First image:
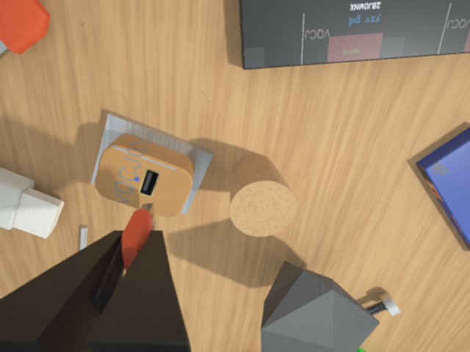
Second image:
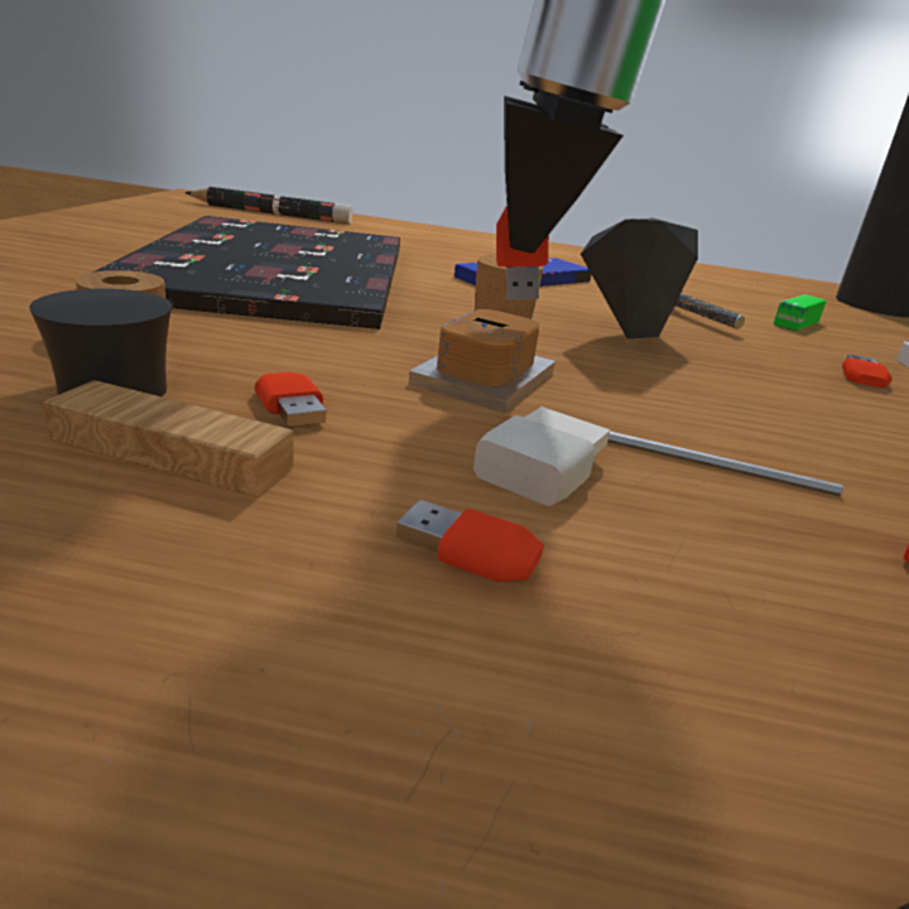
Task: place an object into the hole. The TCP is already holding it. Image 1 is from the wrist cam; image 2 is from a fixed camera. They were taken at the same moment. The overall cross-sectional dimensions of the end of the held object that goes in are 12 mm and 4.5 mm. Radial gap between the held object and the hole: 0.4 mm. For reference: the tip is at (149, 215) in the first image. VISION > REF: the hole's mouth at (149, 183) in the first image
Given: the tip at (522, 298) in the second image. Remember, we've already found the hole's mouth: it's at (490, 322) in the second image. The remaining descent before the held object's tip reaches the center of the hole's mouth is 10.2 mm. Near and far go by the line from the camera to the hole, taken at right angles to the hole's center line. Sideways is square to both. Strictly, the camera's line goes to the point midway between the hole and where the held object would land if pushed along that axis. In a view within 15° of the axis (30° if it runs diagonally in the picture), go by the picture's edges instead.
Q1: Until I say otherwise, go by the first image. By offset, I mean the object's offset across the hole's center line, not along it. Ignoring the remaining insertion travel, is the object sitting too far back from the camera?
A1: Yes.
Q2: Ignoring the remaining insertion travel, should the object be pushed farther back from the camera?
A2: No.
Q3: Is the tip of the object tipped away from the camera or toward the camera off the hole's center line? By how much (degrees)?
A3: Away, 9°
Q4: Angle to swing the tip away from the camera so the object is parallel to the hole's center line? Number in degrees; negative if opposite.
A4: -9
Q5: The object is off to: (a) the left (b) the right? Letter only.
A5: b
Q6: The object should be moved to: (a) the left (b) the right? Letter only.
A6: a
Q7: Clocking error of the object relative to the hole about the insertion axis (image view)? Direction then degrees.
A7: CCW 25 deg
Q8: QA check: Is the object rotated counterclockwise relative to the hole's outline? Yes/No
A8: Yes
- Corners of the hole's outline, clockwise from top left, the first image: (147, 169), (159, 173), (150, 196), (139, 192)
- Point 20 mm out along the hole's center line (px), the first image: (137, 208)
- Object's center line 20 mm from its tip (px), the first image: (139, 241)
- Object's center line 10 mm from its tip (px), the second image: (522, 271)
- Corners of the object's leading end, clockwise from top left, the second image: (505, 297), (537, 297), (538, 299), (506, 300)
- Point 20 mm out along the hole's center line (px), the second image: (497, 269)
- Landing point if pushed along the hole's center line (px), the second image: (517, 325)
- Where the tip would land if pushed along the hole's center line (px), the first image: (154, 203)
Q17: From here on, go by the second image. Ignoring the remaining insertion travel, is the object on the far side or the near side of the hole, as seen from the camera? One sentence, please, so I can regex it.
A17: It is on the far side.
